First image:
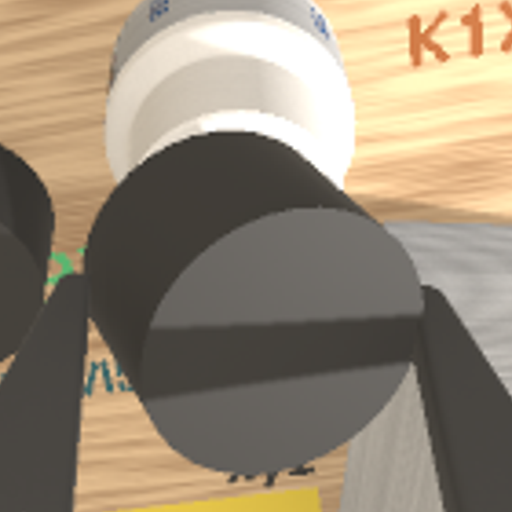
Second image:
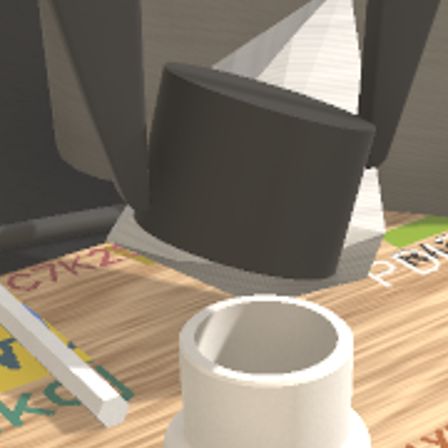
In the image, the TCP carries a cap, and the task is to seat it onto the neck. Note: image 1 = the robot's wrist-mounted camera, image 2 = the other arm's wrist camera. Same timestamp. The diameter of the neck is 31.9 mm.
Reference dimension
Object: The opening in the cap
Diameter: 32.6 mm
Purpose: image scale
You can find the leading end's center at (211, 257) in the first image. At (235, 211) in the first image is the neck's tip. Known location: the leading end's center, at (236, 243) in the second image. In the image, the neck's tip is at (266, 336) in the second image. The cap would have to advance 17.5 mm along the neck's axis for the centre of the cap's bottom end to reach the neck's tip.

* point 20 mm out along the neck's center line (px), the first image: (240, 289)
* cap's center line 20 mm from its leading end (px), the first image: (270, 329)
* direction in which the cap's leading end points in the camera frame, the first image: [-0.32, -0.48, 0.82]
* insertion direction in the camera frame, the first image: [0.02, -0.59, 0.81]
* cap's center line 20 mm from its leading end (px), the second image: (264, 125)
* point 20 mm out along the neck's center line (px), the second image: (265, 233)
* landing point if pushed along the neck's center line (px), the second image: (238, 332)
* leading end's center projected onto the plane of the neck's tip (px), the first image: (208, 191)
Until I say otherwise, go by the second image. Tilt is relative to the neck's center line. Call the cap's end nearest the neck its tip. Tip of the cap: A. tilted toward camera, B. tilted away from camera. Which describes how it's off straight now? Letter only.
A
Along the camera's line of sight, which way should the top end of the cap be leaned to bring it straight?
Toward the camera
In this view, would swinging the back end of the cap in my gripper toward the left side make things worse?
No
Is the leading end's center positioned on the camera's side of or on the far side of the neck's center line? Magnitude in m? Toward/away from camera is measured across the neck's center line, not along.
far side, 0.001 m
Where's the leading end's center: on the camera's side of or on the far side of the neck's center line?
far side
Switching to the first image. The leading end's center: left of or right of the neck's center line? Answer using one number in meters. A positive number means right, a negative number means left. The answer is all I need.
-0.004
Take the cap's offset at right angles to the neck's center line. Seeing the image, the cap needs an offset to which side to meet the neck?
The right
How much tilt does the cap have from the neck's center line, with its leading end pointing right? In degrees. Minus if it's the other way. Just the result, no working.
-20
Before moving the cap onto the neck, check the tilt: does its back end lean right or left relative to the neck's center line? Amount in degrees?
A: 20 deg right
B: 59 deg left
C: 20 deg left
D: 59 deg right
A
